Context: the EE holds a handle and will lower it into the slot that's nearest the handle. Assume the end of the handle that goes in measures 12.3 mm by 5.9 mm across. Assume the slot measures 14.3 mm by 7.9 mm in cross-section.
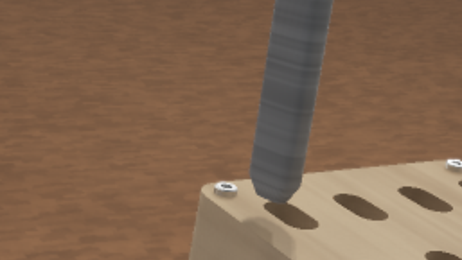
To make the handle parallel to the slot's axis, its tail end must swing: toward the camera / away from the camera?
toward
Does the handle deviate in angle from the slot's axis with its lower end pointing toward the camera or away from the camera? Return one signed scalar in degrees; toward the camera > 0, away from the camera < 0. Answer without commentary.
3
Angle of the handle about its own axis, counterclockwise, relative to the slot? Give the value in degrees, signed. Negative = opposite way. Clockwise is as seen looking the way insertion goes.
10
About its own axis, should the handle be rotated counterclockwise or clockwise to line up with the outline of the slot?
clockwise
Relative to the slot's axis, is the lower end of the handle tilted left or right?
right
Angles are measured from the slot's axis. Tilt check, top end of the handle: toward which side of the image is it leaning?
Left
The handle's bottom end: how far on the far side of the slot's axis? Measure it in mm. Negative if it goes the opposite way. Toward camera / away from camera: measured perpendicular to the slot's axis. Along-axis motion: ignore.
-3.7
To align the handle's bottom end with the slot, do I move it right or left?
right
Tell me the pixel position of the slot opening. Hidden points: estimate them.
[290, 215]
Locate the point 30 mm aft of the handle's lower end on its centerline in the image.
[295, 51]
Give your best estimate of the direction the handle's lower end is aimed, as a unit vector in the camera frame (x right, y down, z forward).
[-0.07, 0.90, 0.43]
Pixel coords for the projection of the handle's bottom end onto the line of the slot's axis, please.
[295, 195]
